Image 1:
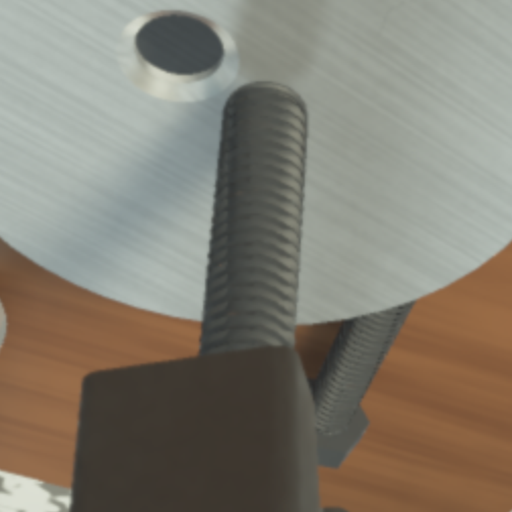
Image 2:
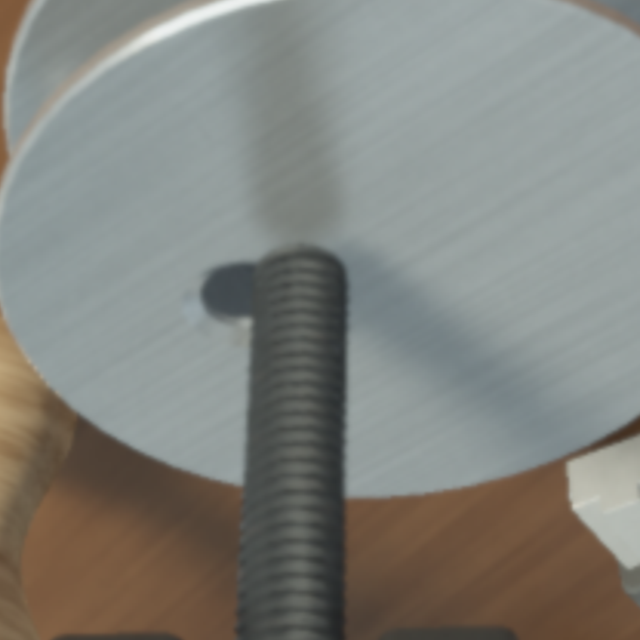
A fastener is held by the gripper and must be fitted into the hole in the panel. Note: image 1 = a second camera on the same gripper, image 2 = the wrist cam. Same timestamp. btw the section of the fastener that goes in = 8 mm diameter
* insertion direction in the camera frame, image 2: [0.00, -0.77, 0.64]
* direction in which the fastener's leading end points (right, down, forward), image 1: [0.06, -0.82, 0.57]
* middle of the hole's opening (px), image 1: x=177, y=57
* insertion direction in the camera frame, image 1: [0.07, -0.85, 0.52]
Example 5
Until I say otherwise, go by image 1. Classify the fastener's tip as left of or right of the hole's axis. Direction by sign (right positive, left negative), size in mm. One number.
8.5
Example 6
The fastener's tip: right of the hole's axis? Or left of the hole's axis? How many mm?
right, 8.5 mm
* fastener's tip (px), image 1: x=265, y=111
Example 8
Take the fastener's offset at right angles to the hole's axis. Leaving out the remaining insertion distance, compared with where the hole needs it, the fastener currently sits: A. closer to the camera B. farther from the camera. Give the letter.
B
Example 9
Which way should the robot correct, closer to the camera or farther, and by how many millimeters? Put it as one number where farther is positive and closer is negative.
-1.9 mm
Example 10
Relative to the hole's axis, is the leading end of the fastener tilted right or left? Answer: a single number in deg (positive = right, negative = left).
0
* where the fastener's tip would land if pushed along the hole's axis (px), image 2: x=300, y=243
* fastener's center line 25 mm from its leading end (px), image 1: x=248, y=324
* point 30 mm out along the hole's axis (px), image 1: x=142, y=323
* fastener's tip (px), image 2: x=301, y=274
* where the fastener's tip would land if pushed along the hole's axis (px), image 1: x=268, y=84
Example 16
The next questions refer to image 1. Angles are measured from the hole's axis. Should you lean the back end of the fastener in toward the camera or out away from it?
away
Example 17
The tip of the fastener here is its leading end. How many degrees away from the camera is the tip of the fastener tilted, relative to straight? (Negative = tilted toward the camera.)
3°
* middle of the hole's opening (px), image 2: x=248, y=304
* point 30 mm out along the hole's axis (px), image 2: x=251, y=600
